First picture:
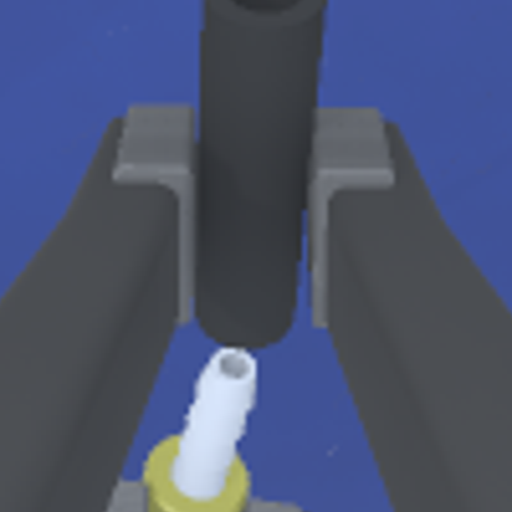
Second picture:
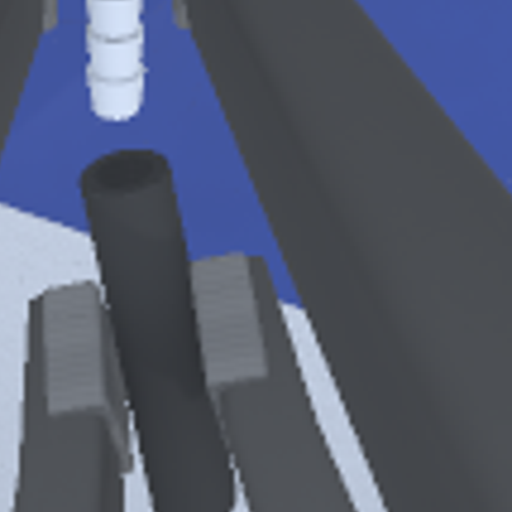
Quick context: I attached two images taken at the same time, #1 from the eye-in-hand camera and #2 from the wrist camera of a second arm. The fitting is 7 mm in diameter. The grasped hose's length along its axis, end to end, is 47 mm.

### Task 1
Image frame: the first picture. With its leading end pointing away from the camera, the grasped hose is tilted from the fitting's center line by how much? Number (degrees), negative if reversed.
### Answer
7

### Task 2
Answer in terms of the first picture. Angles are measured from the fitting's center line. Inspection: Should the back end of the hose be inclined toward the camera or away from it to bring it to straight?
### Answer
The back end should be inclined 7° away from the camera.

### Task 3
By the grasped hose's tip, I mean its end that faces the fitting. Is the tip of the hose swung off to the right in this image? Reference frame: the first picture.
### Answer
Yes.

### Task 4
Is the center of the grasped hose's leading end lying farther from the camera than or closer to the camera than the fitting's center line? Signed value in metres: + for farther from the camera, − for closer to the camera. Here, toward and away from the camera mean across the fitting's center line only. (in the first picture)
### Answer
0.0003
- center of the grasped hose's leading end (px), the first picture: [244, 310]
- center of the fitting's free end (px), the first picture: [234, 366]
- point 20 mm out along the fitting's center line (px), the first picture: [272, 246]
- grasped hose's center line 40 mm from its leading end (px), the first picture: [261, 43]
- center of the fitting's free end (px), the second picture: [116, 107]
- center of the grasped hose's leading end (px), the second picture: [123, 171]
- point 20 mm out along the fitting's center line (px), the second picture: [120, 250]
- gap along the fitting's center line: 0.0090 m
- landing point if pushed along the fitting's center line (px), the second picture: [122, 105]
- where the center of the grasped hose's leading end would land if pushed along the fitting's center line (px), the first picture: [228, 362]
